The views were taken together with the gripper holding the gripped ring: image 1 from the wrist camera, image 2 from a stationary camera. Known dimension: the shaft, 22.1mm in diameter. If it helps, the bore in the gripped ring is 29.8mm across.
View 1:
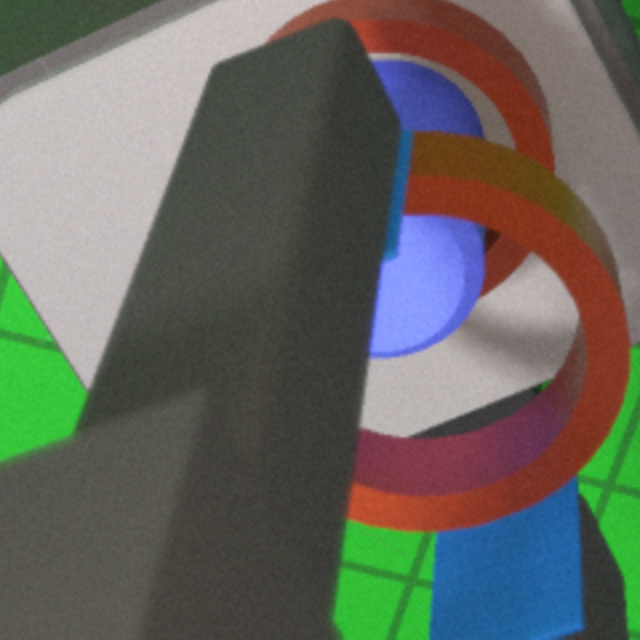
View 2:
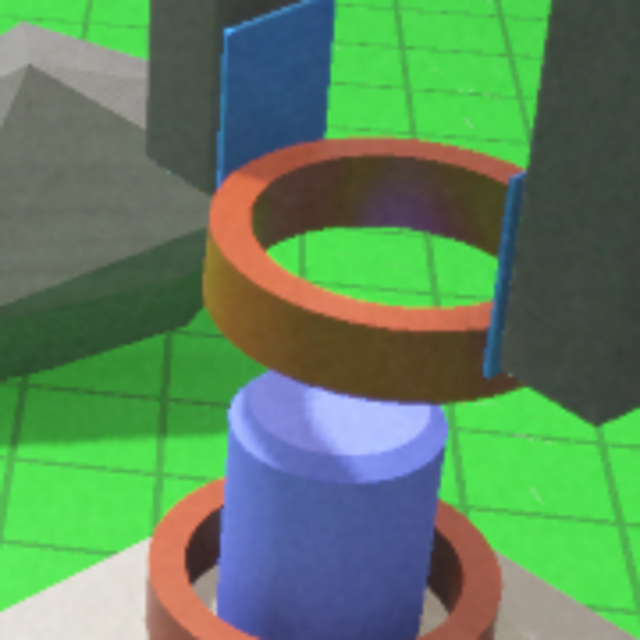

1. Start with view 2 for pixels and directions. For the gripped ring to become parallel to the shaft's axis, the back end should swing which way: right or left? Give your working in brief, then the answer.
Leading end at (389, 301)
10 mm back along its center line: (403, 215)
If it were straight, that would be at (399, 215)
The difference has a component of 4.0 px right
At about 10.43 px/mm, that's 4.0 / 10.43 = 0.4 mm
Its back end leans asin(0.4 / 10) = 2° that way, so its leading end points left
Answer: left
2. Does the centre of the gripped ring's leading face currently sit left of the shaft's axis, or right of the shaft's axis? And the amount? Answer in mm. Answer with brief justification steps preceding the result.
Leading end at (389, 301), shaft at (339, 404)
Gap along the axis ≈ 10.2 mm
Pushed straight on, it lands at (379, 383)
Its miss has a component of 37.5 px right
Scale that way ≈ 9.92 px/mm
Offset = 37.5 / 9.92 = 3.8 mm
Answer: right, 3.8 mm
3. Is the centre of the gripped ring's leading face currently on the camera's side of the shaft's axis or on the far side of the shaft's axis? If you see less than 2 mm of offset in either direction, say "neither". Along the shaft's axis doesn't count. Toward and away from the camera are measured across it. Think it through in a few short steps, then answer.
View 2: leading end at (389, 301), shaft at (339, 404)
View 1: leading end at (422, 306), shaft at (374, 274)
Let g be the gap along the axis, d the offset away from view 2's camera, and s the offset to the right in view 2
s ≈ 3.8 mm
In view 2 it looks 10.9 mm out along the axis: 0.83 g + 0.56 d - 0.01 s = 10.9
In view 1 it looks 2.4 mm out along the axis: 0.52 g - 0.82 d + 0.24 s = 2.4
Solving: g = 10.1 mm, d = 4.6 mm
Answer: far side
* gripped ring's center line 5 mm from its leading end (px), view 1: (422, 336)
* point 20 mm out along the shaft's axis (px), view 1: (361, 390)
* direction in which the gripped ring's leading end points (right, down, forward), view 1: [0.01, -0.32, 0.95]
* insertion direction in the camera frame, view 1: [0.05, -0.30, 0.95]
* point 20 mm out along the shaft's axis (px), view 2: (357, 236)
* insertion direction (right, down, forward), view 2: [0.07, 0.80, 0.59]
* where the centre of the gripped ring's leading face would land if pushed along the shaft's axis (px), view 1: (426, 251)
